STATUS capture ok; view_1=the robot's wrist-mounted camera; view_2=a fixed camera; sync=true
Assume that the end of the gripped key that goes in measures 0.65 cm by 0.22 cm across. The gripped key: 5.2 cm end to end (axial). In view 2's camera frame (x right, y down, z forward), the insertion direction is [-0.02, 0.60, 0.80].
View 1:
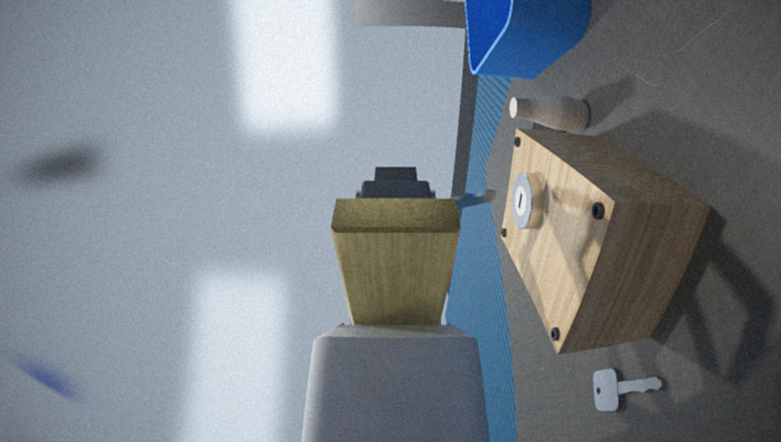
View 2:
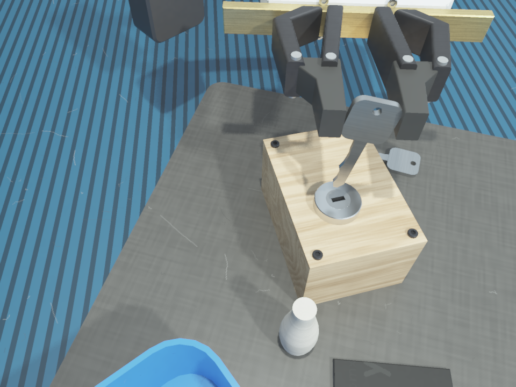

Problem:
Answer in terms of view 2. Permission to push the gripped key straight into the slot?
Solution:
Not yet. Tilt the gripped key's rear end 11 degrees to the left and 8 degrees toward the viewer, pivoting on its tip. Roll it 17 degrees anticlockwise, as seen from its rear end. Move the gripped key 3 mm to the right and 1 mm away from the viewer. Then guide it straight in.
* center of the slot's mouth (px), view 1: (520, 200)
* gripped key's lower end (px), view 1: (495, 193)
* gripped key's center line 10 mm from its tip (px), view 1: (472, 198)
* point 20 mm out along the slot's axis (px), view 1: (475, 200)
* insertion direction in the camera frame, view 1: [1.00, 0.00, 0.00]
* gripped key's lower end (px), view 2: (335, 185)
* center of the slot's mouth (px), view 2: (338, 199)
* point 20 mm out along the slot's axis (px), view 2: (344, 174)
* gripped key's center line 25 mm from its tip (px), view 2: (355, 148)
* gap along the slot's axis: 12 mm
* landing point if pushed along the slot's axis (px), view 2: (331, 199)
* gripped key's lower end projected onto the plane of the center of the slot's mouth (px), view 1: (522, 193)
